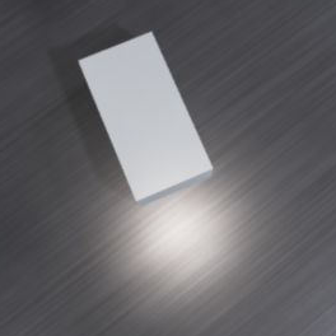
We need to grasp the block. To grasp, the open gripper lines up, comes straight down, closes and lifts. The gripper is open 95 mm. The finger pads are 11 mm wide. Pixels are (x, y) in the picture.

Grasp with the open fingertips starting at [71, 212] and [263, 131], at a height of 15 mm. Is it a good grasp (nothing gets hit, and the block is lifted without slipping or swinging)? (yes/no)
yes
